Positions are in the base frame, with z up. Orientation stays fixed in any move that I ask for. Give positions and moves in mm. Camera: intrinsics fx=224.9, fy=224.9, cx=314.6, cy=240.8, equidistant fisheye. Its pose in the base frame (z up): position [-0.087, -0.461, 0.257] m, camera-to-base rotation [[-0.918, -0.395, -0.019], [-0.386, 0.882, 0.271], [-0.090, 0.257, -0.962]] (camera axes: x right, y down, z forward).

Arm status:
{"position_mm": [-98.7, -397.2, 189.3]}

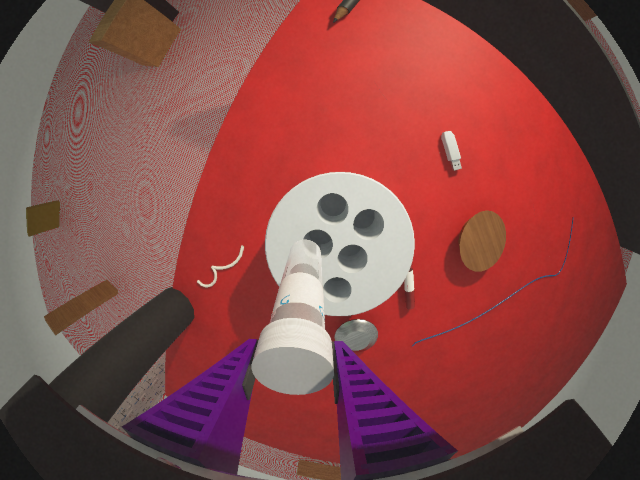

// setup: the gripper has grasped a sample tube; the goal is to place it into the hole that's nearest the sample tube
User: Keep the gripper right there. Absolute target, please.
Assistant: [-98.7, -397.2, 189.3]
